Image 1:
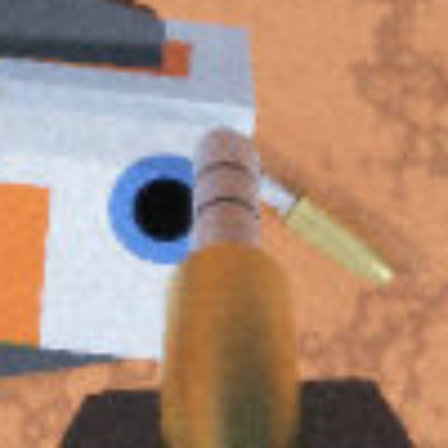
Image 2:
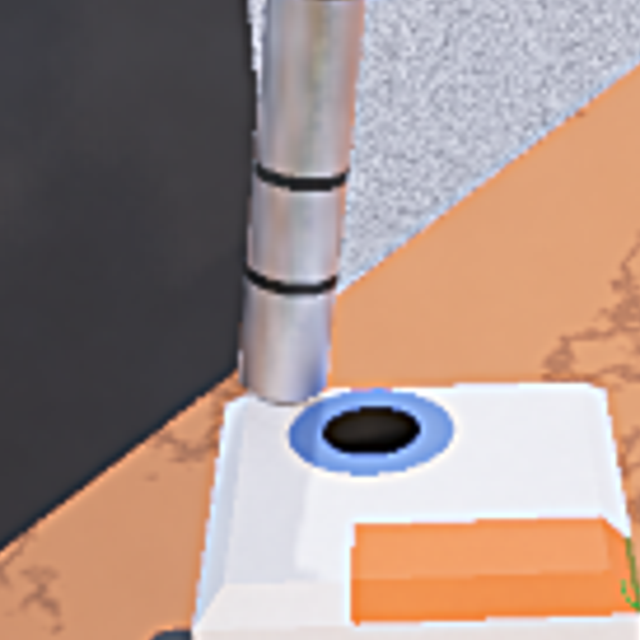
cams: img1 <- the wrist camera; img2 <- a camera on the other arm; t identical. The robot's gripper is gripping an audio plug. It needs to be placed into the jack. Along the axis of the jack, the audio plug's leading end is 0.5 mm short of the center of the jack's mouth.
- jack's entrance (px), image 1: (165, 209)
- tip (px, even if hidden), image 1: (224, 154)
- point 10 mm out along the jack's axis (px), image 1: (163, 239)
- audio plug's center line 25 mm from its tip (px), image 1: (227, 272)
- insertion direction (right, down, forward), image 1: [-0.01, -0.37, 0.93]
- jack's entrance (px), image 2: (371, 431)
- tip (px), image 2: (281, 391)
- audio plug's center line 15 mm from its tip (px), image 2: (298, 194)
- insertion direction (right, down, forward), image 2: [0.03, 0.81, 0.59]
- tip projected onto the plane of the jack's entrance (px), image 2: (282, 397)
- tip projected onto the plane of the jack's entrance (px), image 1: (224, 152)

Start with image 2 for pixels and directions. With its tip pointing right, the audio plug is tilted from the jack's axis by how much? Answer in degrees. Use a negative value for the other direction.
-9

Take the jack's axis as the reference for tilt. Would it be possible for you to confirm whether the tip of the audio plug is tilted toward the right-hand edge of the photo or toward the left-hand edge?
It is tilted toward the left-hand edge.

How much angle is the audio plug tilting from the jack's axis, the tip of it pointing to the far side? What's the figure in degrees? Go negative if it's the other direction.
-1

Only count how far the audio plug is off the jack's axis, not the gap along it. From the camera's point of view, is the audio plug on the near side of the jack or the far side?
The far side.

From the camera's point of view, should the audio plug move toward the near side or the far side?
Toward the near side.
